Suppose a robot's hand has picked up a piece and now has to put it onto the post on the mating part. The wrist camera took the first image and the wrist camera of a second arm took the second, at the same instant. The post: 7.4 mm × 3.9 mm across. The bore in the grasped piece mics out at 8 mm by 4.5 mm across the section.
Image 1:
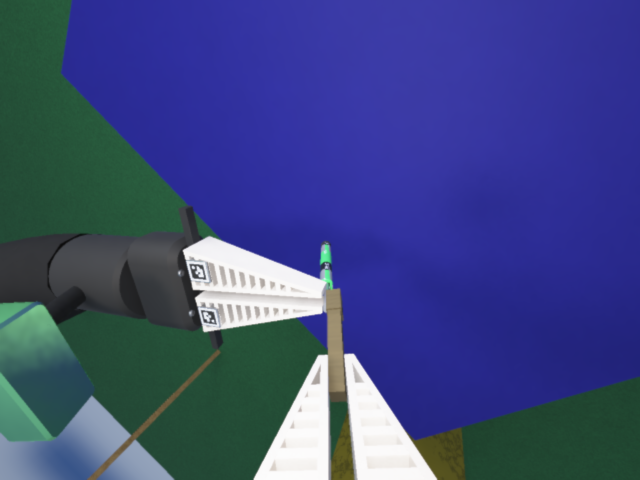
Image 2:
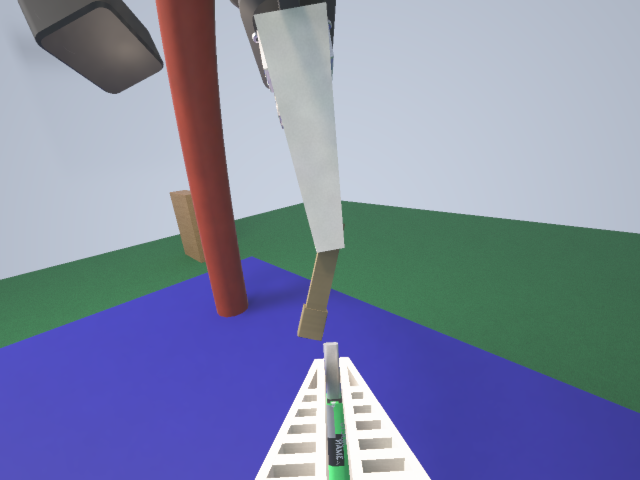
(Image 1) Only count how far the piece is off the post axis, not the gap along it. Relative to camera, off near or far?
Near
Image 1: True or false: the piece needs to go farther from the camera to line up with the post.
True
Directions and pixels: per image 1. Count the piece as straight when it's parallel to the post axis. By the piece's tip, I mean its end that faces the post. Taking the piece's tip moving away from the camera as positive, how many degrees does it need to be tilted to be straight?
16.2°
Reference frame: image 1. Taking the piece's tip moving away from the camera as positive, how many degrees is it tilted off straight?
-16.2°
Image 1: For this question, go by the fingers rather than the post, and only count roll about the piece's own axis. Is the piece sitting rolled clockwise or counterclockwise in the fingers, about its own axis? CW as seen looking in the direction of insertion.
counterclockwise
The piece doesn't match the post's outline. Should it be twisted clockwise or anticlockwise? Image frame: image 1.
clockwise
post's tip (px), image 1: [326, 307]
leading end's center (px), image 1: [334, 295]
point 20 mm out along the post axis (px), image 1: [326, 327]
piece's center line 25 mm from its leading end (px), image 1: [335, 330]
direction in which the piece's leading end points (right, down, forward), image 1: [0.01, -0.62, 0.79]
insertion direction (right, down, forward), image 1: [0.02, -0.38, 0.93]
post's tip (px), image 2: [330, 343]
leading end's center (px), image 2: [309, 336]
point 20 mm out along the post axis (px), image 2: [328, 303]
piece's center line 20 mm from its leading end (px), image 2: [317, 298]
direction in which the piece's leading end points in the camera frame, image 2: [-0.21, 0.98, 0.01]
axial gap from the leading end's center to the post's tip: 2.8 mm
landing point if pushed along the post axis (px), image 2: [309, 341]
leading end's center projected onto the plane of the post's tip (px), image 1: [334, 293]
